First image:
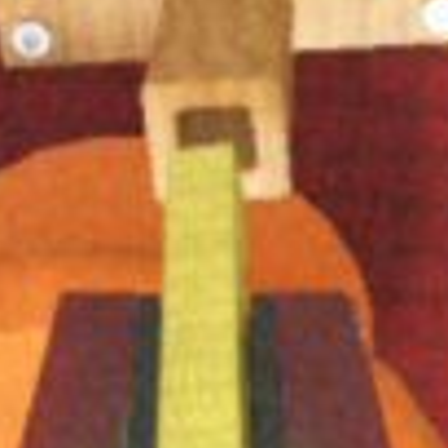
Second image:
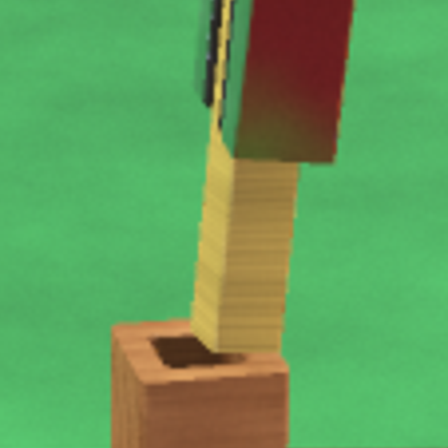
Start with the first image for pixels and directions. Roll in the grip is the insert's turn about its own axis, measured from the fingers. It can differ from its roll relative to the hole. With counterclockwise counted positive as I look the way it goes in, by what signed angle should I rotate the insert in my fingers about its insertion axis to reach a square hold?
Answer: -11.5°

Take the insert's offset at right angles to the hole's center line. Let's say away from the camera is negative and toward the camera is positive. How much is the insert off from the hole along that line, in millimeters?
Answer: -4 mm

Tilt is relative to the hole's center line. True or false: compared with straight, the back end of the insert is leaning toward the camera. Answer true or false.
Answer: false

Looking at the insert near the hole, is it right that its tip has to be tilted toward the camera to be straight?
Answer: No

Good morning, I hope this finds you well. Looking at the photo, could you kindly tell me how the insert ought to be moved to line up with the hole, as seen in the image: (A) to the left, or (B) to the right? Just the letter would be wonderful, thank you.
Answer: B

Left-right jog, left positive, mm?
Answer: -1 mm

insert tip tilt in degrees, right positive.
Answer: -4.6
